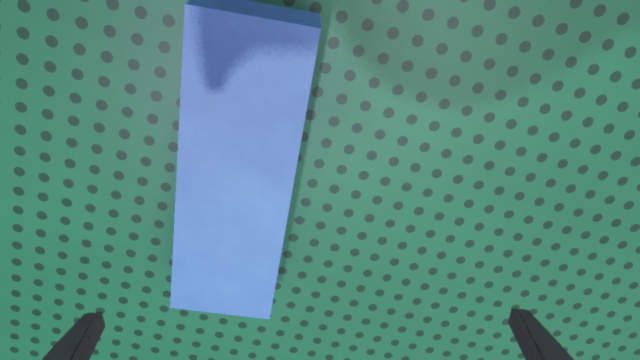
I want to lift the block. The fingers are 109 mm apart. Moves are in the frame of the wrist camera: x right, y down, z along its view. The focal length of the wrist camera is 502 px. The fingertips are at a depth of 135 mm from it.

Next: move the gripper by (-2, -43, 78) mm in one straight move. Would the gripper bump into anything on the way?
No.

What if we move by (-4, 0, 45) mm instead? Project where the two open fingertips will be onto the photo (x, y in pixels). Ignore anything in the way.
(147, 283) and (451, 281)

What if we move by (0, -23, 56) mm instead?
(167, 217) and (454, 216)
